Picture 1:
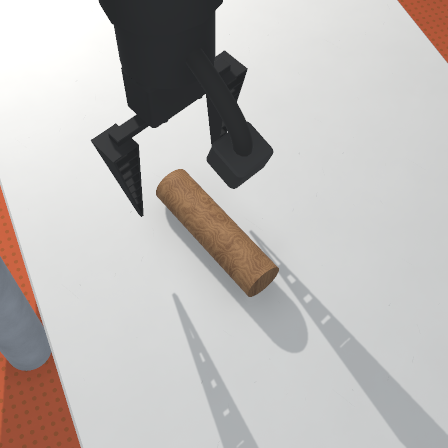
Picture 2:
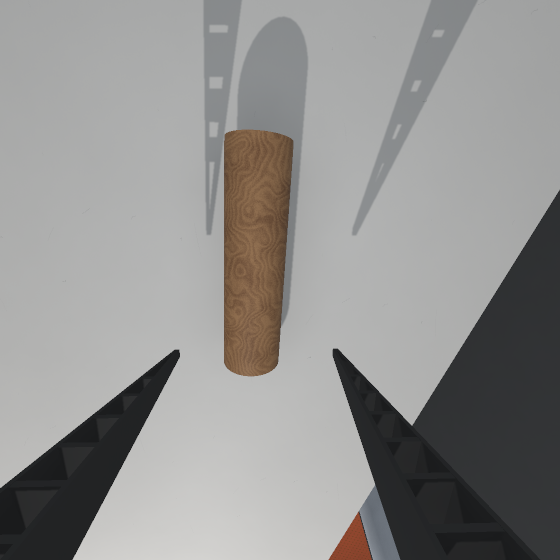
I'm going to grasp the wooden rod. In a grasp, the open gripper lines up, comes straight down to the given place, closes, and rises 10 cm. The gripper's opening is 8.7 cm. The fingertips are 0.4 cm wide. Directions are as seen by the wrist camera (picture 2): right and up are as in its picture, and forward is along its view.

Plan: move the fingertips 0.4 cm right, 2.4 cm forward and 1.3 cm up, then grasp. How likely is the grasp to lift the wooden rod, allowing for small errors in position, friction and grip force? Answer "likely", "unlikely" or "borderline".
likely
